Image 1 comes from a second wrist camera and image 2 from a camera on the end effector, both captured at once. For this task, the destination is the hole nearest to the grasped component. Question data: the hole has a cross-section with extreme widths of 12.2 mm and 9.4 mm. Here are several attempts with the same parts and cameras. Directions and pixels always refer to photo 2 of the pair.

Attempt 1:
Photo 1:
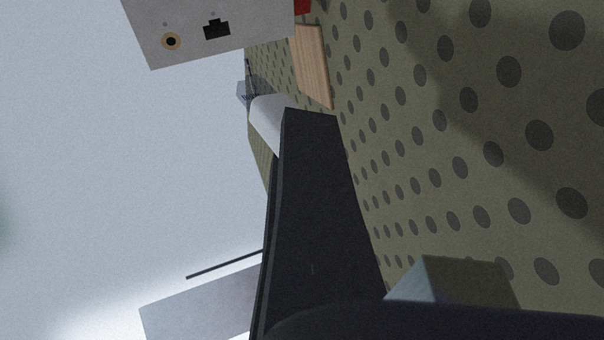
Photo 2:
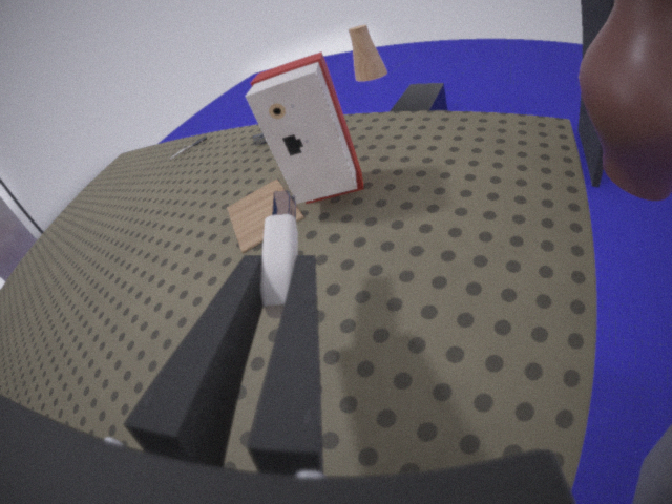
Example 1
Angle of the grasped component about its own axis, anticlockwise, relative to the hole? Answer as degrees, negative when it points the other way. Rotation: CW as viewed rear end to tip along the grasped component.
-17

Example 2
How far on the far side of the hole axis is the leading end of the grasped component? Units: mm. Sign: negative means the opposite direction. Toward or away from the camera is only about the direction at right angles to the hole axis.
2.6

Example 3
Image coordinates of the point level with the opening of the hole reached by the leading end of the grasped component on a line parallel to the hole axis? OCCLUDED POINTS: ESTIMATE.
(294, 150)

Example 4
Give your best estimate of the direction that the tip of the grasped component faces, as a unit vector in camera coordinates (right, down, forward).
[-0.07, -0.83, 0.56]

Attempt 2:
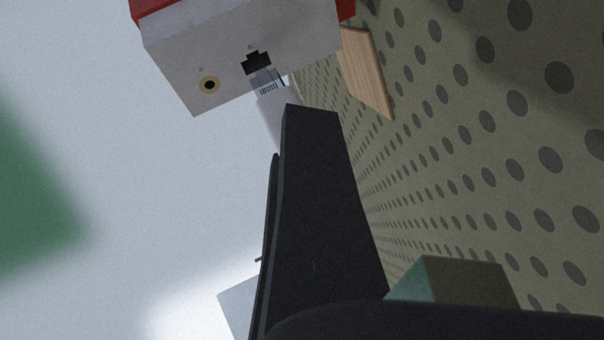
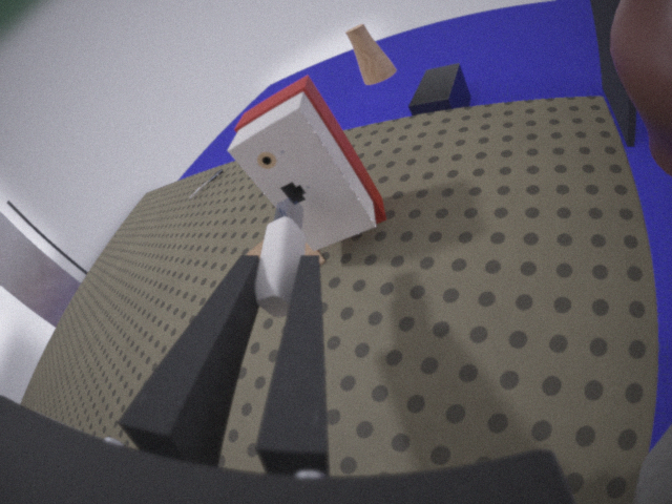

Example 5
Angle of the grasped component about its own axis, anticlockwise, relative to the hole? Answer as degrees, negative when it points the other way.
0

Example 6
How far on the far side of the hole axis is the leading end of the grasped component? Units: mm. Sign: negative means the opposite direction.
-0.2

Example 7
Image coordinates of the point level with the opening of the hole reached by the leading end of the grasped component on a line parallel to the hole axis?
(293, 193)

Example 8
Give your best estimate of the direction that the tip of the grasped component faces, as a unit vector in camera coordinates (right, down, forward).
[-0.01, -0.72, 0.69]

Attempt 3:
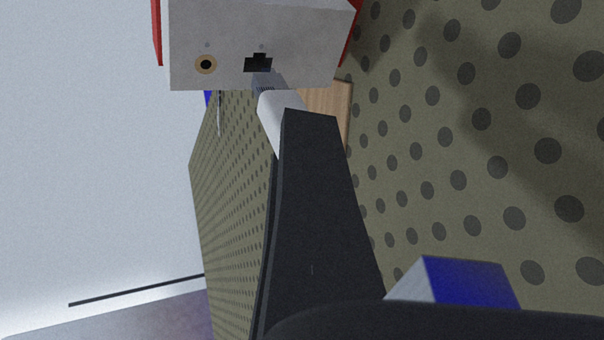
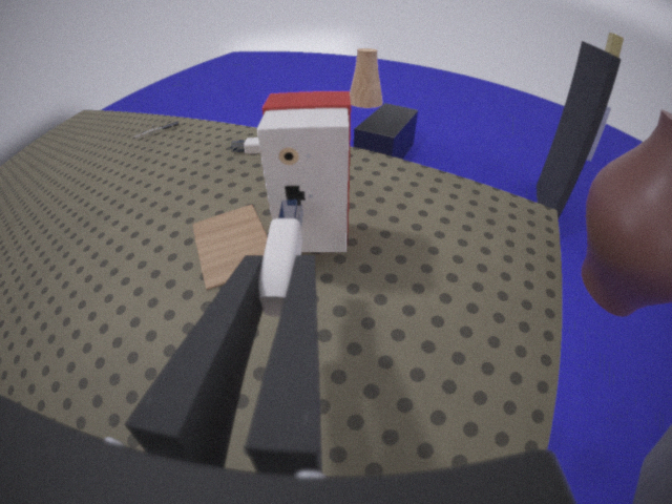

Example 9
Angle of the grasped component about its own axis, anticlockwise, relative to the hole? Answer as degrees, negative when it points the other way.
0

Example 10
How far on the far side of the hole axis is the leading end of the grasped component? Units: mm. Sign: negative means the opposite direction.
0.0

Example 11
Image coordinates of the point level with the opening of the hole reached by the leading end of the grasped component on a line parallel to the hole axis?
(293, 195)

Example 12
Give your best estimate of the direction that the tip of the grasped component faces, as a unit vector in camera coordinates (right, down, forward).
[-0.01, -0.71, 0.70]
